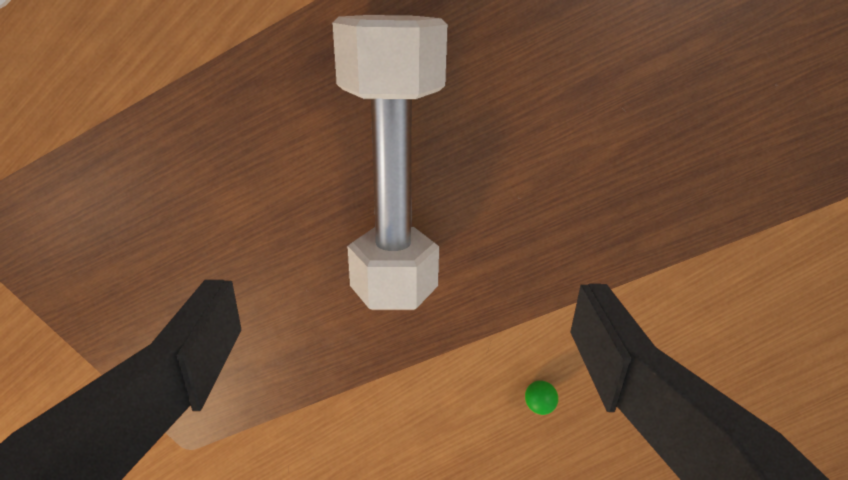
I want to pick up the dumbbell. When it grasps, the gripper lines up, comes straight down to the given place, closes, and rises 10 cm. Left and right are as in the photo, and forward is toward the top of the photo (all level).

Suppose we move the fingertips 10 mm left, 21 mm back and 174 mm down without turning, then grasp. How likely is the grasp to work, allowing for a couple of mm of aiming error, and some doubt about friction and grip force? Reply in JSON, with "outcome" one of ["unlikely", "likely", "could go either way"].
{"outcome": "likely"}

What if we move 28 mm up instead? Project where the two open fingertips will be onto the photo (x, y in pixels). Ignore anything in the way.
[201, 371] and [607, 373]

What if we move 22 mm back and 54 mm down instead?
[289, 271] and [528, 274]
